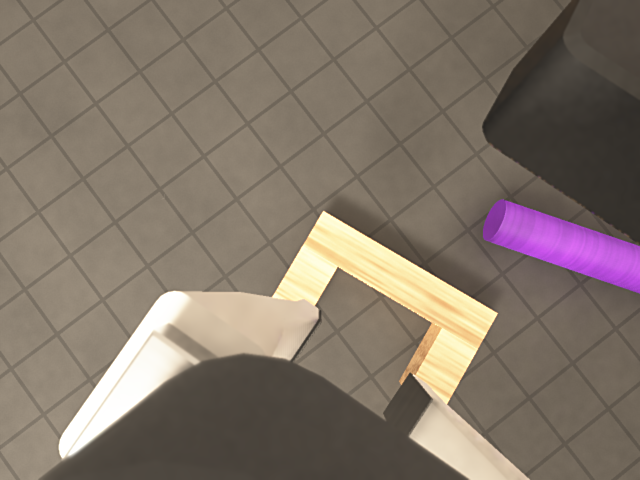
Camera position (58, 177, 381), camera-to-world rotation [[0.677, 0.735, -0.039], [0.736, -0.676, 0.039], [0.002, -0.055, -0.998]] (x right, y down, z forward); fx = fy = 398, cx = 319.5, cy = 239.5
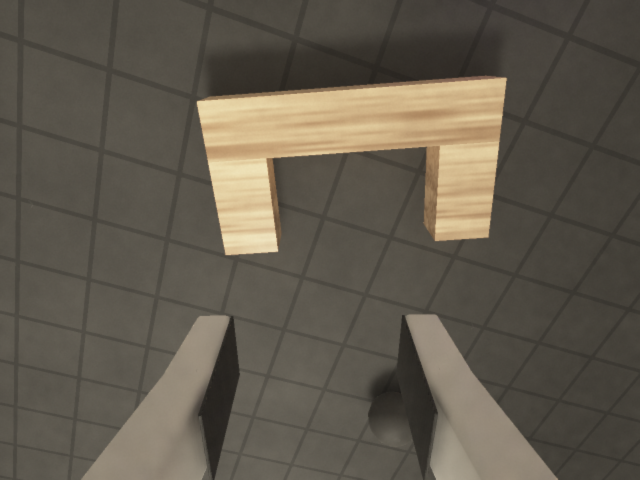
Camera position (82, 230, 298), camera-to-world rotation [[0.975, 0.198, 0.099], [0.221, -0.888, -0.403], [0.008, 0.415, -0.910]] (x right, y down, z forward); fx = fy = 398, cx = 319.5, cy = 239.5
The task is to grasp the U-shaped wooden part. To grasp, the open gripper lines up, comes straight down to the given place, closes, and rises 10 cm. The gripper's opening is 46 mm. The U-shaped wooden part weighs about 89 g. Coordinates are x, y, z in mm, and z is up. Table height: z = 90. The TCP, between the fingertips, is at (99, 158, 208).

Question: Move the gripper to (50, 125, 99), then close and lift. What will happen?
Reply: A finger hits the U-shaped wooden part on the way in.
